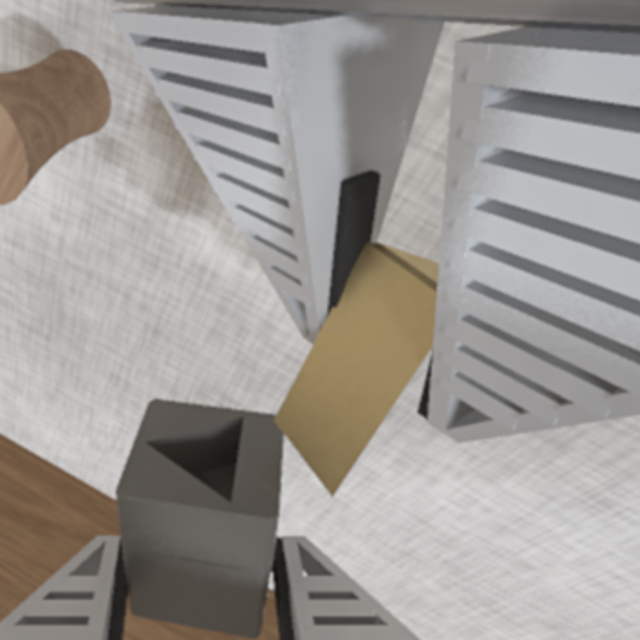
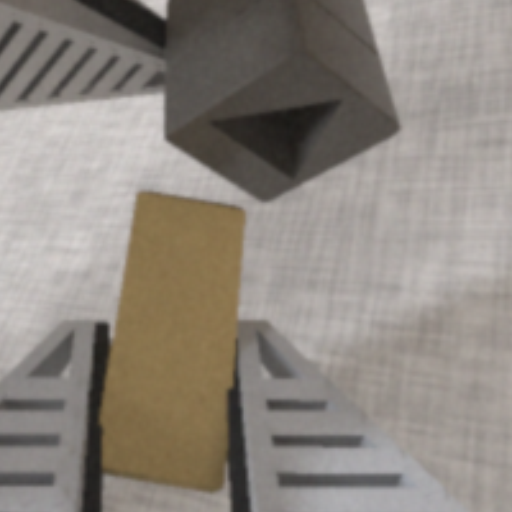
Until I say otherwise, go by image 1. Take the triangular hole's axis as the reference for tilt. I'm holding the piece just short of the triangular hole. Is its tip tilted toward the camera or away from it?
Toward the camera.

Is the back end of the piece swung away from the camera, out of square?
Yes

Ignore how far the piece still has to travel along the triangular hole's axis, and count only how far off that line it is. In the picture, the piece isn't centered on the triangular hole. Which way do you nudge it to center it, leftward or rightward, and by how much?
Leftward, 17.1 mm

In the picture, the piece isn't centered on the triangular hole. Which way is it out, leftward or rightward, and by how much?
Rightward, 17.1 mm

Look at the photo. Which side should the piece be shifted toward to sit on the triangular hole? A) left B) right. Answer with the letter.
A

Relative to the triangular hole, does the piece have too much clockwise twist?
Yes.

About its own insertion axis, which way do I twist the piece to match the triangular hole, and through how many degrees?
Counterclockwise, through 23 degrees.

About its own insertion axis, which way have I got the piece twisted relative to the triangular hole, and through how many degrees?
Clockwise, through 23 degrees.

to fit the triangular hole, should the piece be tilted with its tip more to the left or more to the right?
right

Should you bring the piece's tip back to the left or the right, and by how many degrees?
The right, 17°
